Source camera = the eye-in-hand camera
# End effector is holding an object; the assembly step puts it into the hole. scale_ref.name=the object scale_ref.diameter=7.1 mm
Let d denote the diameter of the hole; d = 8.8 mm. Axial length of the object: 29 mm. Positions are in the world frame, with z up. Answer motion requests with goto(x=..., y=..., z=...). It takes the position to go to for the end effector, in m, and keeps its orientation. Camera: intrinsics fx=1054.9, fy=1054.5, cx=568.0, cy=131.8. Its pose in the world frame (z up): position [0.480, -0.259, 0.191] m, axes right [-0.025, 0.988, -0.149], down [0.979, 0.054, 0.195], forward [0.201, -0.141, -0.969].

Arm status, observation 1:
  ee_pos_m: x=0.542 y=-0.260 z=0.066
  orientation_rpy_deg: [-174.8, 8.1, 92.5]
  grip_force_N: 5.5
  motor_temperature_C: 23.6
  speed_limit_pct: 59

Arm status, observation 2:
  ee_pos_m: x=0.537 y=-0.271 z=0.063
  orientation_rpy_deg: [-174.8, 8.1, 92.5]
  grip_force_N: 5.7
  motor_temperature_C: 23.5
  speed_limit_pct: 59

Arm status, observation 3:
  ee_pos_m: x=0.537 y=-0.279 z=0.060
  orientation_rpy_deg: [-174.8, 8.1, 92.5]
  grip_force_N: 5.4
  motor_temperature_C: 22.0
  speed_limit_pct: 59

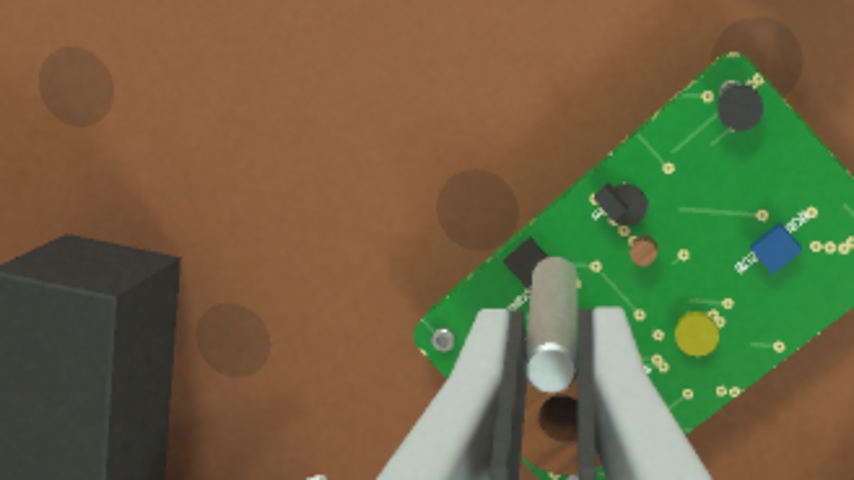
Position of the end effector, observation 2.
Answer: x=0.537 y=-0.271 z=0.063
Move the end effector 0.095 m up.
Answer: goto(x=0.537, y=-0.279, z=0.155)
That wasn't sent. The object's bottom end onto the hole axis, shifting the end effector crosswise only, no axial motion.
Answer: goto(x=0.568, y=-0.279, z=0.060)
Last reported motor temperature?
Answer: 22.0 C
